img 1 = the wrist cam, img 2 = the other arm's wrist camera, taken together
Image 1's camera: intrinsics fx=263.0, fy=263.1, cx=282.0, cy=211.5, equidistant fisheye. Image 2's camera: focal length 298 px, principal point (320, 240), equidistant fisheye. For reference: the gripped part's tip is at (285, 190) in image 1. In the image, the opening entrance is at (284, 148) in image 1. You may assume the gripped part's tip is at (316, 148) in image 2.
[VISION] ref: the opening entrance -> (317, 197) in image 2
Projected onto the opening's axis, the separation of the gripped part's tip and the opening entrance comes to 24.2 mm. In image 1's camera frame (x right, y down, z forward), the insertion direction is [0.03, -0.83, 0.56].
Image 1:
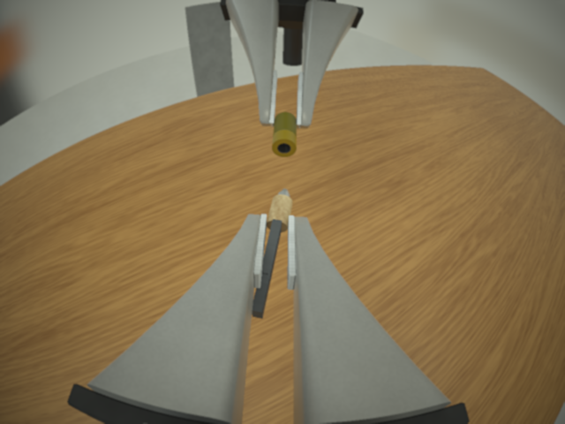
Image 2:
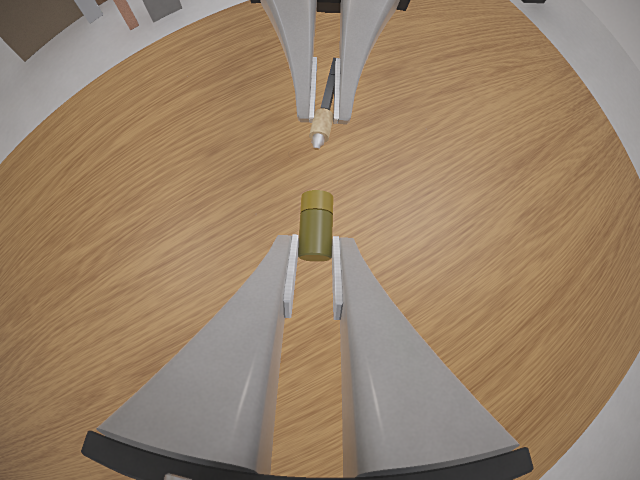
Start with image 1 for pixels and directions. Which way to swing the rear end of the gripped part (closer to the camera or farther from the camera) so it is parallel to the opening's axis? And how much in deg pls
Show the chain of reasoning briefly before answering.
Tip at (285, 190)
50 mm back along its center line: (260, 299)
If it were straight, that would be at (281, 302)
The difference has a component of 0.8 px closer to the camera
At about 0.73 px/mm, that's 0.8 / 0.73 = 1.1 mm
Its rear end leans asin(1.1 / 50) = 1° that way, so its tip points farther from the camera
So: 1° farther

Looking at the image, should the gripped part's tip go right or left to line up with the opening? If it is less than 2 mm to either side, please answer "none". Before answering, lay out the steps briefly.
Tip at (285, 190), opening at (284, 148)
Gap along the axis ≈ 24.2 mm
Pushed straight in, it lands at (286, 153)
Its miss has a component of 2.6 px right
Scale that way ≈ 2.01 px/mm
Offset = 2.6 / 2.01 = 1.3 mm
So: none

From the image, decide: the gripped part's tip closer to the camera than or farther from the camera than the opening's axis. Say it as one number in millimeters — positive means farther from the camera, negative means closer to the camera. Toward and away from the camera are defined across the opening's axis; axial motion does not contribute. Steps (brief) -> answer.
Image 1: tip at (285, 190), opening at (284, 148)
Image 2: tip at (316, 148), opening at (317, 197)
Let g be the gap along the axis, d the offset away from image 1's camera, and s the offset to the right in image 1
s ≈ 1.3 mm
In image 1 it looks 18.5 mm out along the axis: 0.67 g + 0.75 d - 0.01 s = 18.5
In image 2 it looks 20.8 mm out along the axis: 0.91 g - 0.41 d + 0.01 s = 20.8
Solving: g = 24.2 mm, d = 3.1 mm
So: +3.1

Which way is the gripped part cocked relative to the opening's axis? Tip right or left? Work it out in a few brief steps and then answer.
Tip at (285, 190)
50 mm back along its center line: (260, 299)
If it were straight, that would be at (281, 302)
The difference has a component of 20.7 px left
At about 2.88 px/mm, that's 20.7 / 2.88 = 7.2 mm
Its rear end leans asin(7.2 / 50) = 8° that way, so its tip points right
So: right
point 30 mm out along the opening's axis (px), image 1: (282, 196)
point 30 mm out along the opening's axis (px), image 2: (320, 133)
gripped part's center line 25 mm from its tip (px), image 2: (326, 105)
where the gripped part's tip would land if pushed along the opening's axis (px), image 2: (313, 200)

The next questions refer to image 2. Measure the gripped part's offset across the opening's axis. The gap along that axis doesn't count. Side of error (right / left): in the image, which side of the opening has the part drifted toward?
Left
